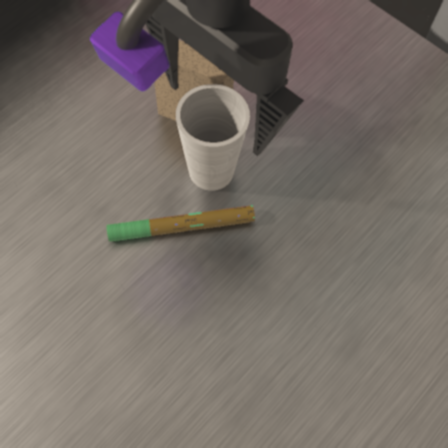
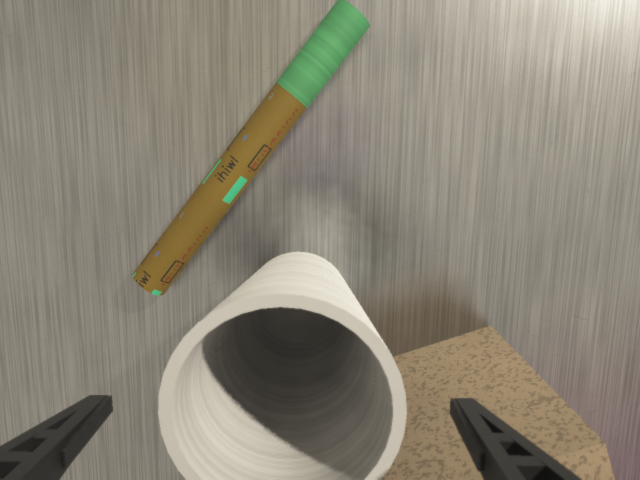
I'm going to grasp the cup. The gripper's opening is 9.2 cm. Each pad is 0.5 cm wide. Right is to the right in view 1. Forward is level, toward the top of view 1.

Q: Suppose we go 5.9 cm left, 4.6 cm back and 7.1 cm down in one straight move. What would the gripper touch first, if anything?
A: Nothing
